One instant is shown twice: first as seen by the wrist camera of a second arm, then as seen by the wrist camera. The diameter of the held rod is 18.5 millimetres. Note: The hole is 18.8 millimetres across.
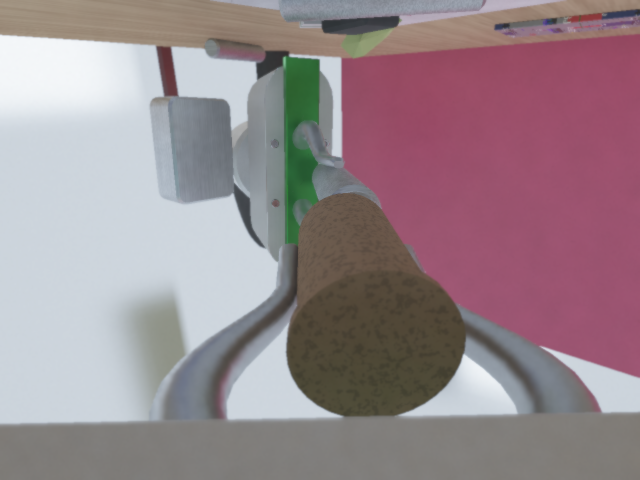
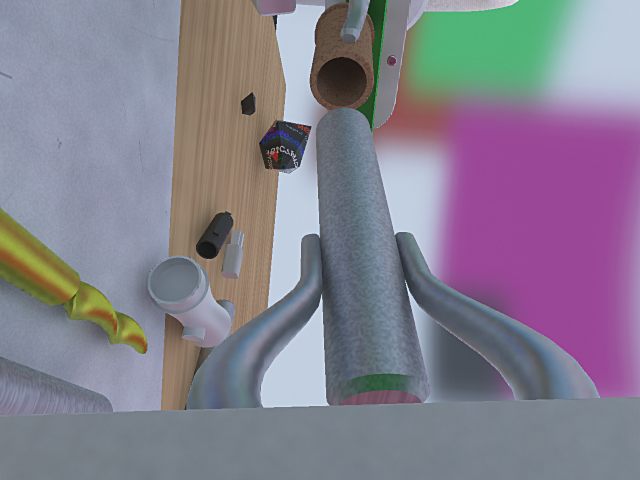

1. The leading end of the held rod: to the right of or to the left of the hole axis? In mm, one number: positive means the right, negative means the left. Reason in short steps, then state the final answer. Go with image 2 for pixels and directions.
Tip at (342, 130), hole at (341, 82)
Gap along the axis ≈ 23.3 mm
Pushed straight in, it lands at (344, 97)
Its miss has a component of 3.4 px to the right
Scale that way ≈ 2.66 px/mm
Offset = 3.4 / 2.66 = 1.3 mm
=> 1.3
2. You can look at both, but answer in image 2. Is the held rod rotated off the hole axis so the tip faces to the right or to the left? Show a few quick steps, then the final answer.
Tip at (342, 130)
50 mm back along its center line: (356, 234)
If it were straight, that would be at (337, 236)
The difference has a component of 18.6 px to the right
At about 3.96 px/mm, that's 18.6 / 3.96 = 4.7 mm
Its rear end leans asin(4.7 / 50) = 5° that way, so its tip points to the left
=> Left
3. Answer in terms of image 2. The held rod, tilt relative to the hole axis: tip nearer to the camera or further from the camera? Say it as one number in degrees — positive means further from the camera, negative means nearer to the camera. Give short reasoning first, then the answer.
If it were straight, the held rod would be seen about 31° from end-on
It's seen about 31° from end-on
Its rear end leans 31 - 31 = 0°
=> 0
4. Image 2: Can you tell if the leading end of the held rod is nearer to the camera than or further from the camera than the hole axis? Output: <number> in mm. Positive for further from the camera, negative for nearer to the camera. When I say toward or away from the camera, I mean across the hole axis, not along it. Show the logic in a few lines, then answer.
Image 2: tip at (342, 130), hole at (341, 82)
Image 1: tip at (354, 214), hole at (344, 237)
Let g be the gap along the axis, d the offset away from image 2's camera, and s the offset to the right in image 2
s ≈ 1.3 mm
In image 2 it looks 14.9 mm out along the axis: 0.42 g + 0.91 d - 0.01 s = 14.9
In image 1 it looks 6.1 mm out along the axis: 0.38 g - 0.27 d - 0.89 s = 6.1
Solving: g = 23.1 mm, d = 5.7 mm
=> 5.7
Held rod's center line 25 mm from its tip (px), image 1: (344, 200)
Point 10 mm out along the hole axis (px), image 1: (340, 224)
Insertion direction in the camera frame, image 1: [0.04, 0.37, -0.93]
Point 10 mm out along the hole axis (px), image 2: (340, 95)
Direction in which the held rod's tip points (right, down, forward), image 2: [-0.03, -0.72, 0.69]
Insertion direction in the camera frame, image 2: [0.07, -0.73, 0.68]
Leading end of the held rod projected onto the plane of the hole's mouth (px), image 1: (365, 241)
